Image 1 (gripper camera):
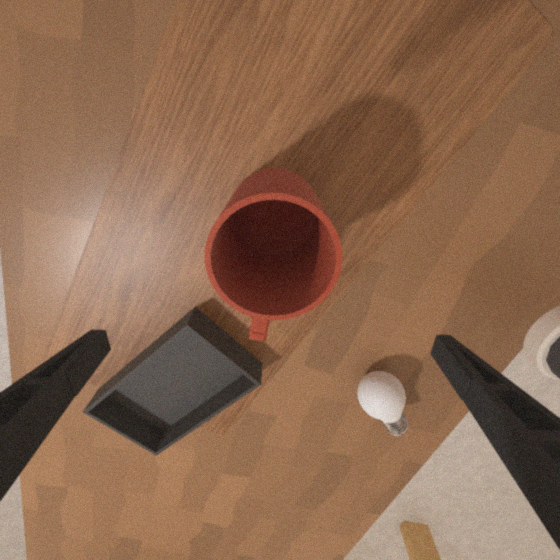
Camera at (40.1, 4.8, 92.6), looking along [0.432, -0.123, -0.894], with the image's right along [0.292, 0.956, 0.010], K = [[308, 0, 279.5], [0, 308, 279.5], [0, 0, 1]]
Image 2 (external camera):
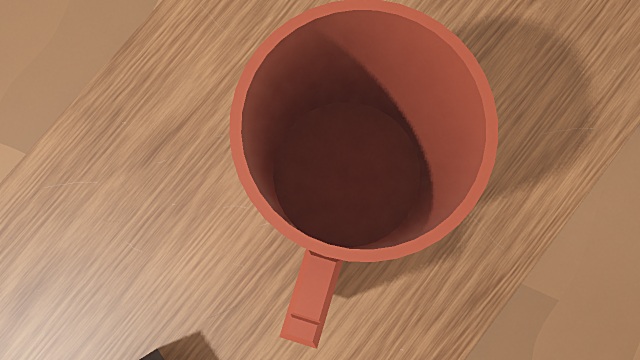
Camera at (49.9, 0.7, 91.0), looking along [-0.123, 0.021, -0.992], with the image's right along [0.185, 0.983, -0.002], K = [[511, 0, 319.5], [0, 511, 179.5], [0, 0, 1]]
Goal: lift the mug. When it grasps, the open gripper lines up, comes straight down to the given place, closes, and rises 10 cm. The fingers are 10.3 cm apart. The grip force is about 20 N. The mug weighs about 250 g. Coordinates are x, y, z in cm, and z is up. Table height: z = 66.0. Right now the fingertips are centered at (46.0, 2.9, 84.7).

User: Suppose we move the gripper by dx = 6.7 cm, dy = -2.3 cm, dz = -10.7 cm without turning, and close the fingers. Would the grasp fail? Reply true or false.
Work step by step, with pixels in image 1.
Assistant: Open fingertips: (201, 326) and (342, 328)
Their height above the table: 8.0 cm
Way in: clear.
The fingers overlap it by 1.3 cm from their tips.
Width at the pads: 1.1 cm
Once gripped, the pads press on it head-on.
Weight: about 250 g
Center of mass: (272, 239), 5.7 cm horizontally from the middle of where it's gripped
The pads can hold that.
Answer: false

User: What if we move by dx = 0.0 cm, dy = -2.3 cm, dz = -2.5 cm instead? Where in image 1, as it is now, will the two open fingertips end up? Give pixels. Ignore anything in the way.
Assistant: (88, 314) and (347, 318)

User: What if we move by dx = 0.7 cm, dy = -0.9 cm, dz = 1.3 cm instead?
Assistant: (68, 394) and (422, 397)

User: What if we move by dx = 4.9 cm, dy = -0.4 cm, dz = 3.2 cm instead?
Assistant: (132, 541) and (481, 541)

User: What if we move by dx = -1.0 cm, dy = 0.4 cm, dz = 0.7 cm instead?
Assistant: (90, 324) and (456, 329)

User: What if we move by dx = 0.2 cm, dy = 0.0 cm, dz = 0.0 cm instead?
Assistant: (112, 345) and (433, 350)

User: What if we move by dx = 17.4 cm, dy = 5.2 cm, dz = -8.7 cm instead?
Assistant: (338, 424) and (467, 425)

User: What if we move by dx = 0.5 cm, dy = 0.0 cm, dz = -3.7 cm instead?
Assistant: (157, 294) and (395, 298)

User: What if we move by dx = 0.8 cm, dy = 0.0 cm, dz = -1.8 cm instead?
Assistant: (142, 325) and (413, 329)
